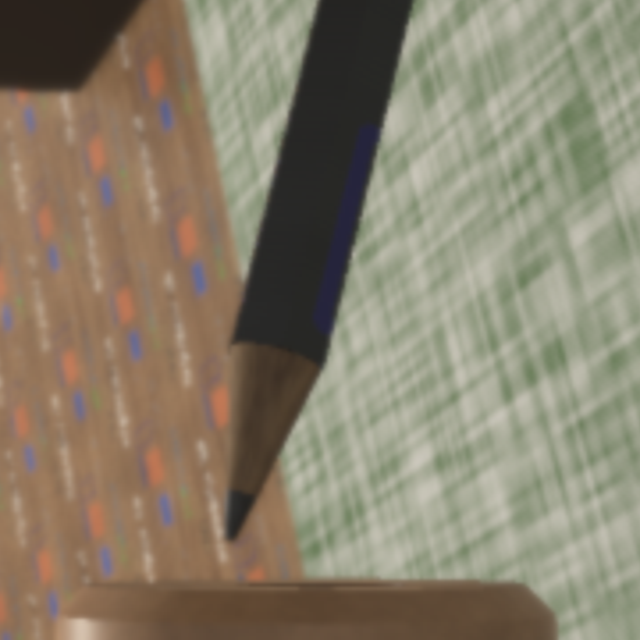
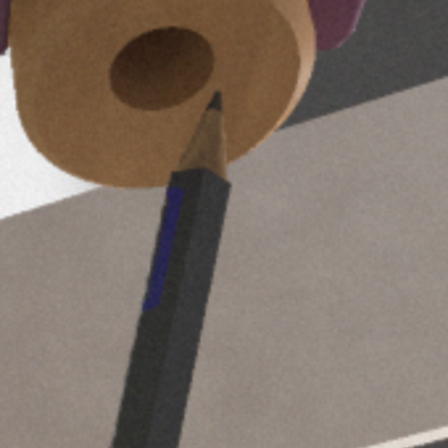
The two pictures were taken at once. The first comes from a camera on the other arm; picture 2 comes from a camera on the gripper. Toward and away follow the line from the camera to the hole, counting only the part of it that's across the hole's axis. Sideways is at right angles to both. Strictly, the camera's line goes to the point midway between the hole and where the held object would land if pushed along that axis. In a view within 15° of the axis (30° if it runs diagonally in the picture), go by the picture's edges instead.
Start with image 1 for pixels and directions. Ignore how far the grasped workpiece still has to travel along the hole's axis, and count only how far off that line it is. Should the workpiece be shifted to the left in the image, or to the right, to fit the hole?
It should be shifted to the right.
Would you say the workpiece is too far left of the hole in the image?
Yes
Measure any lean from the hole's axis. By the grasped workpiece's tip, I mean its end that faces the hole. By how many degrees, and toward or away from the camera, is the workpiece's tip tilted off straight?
11 degrees, toward the camera.
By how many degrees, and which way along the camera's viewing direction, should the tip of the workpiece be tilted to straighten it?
11° away from the camera
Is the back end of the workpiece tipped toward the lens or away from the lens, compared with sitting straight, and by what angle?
Away from the lens, 11°
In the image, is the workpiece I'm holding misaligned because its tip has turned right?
No
